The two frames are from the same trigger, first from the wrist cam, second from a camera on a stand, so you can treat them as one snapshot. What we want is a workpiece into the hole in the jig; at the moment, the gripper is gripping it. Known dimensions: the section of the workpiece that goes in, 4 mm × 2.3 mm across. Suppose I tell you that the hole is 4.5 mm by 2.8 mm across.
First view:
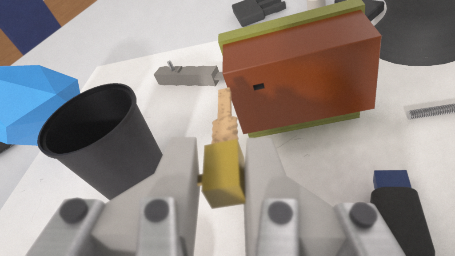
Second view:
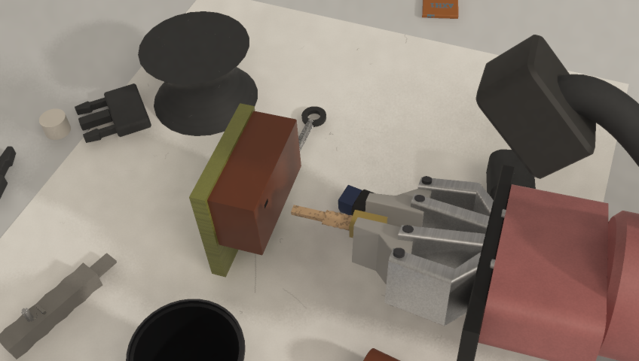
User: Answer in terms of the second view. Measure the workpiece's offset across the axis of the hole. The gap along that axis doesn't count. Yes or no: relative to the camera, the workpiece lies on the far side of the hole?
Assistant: No
